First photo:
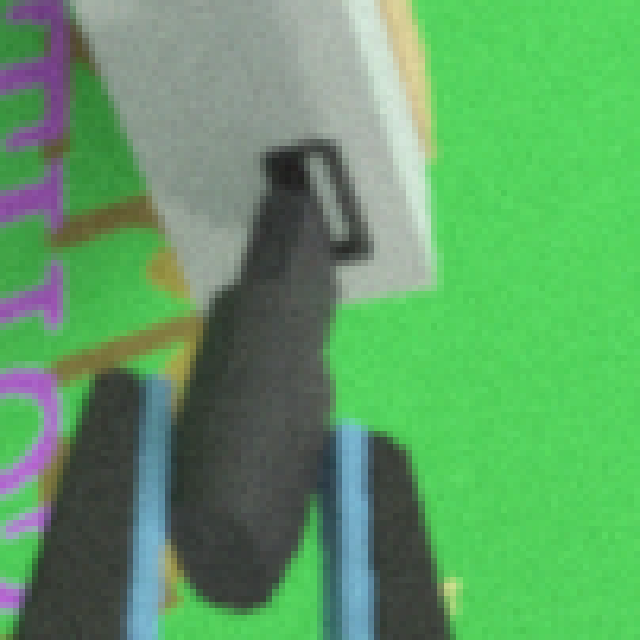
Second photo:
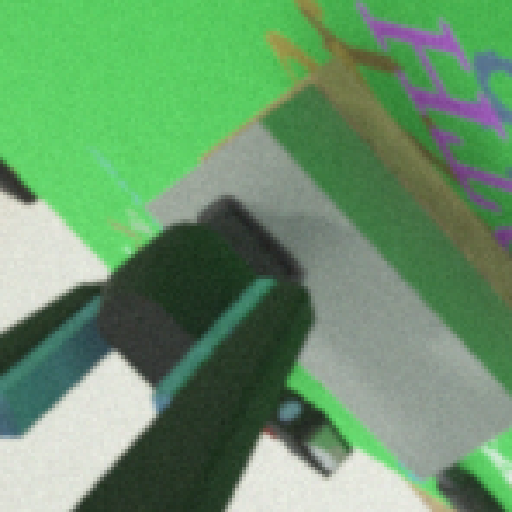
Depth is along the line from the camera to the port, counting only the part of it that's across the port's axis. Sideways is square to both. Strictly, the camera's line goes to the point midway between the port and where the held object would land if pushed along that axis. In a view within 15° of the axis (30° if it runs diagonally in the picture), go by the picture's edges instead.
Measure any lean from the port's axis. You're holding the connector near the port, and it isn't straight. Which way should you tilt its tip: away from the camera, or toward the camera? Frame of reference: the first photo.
away
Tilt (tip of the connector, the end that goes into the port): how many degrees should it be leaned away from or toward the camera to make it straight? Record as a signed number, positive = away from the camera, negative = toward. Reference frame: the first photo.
3°
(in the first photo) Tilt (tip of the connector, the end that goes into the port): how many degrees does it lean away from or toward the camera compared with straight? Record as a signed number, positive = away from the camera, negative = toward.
-3°
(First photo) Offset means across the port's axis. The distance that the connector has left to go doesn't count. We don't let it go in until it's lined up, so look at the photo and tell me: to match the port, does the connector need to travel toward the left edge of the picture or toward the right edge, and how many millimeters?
Toward the right edge, 1.4 mm
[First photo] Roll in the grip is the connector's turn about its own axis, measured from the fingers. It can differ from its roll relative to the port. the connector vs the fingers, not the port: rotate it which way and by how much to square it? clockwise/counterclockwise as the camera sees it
clockwise, 32°
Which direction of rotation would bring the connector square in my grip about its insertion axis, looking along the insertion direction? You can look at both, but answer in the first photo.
Clockwise
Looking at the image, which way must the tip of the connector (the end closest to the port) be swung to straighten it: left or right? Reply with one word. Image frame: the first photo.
left
